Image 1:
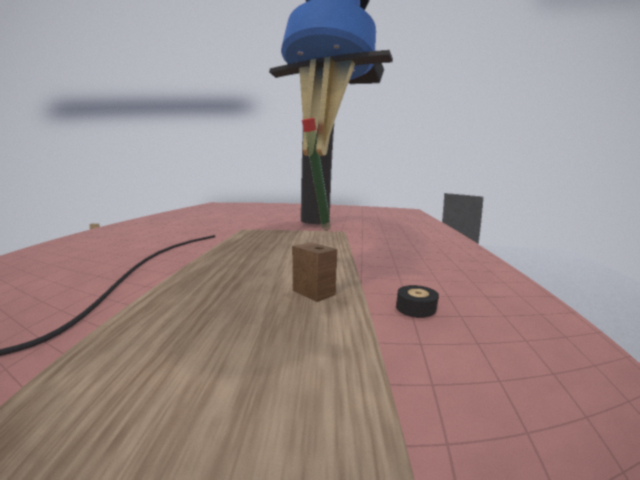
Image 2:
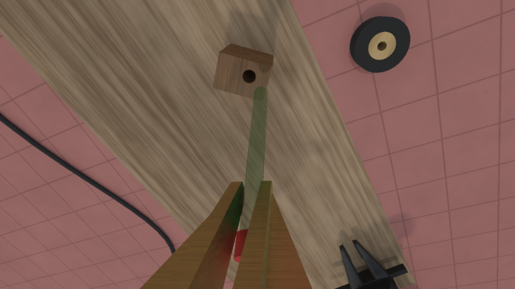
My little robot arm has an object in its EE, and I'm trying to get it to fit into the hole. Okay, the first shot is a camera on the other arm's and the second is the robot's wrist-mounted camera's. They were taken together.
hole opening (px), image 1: (319, 248)
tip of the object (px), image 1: (327, 230)
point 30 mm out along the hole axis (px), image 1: (320, 216)
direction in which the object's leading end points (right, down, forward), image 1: [0.16, 0.85, 0.51]
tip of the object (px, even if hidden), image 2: (261, 89)
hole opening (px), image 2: (249, 76)
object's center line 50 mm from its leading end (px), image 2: (256, 152)
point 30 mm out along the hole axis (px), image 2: (243, 89)
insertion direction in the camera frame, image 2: [0.08, -0.48, 0.88]
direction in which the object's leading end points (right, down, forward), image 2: [0.06, -0.76, 0.65]
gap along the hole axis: 18.6 mm
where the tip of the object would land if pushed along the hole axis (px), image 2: (263, 81)
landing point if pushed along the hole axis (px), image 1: (326, 250)

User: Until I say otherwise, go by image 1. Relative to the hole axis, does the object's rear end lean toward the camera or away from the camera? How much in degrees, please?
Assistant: toward, 18.6 deg

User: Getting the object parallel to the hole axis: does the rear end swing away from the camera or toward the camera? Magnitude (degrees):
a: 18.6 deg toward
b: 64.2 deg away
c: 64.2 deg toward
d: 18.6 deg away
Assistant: d

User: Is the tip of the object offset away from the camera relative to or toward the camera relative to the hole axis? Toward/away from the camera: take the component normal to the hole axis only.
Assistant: toward

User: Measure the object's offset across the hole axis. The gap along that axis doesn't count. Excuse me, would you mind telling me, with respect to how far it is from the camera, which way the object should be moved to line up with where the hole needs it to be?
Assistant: Farther from the camera

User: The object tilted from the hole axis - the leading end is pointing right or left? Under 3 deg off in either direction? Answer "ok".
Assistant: right

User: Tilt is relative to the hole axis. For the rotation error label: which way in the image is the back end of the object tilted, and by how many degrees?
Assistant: Left, 9.8°

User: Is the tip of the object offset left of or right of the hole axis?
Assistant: right

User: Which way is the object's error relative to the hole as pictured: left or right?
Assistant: Right
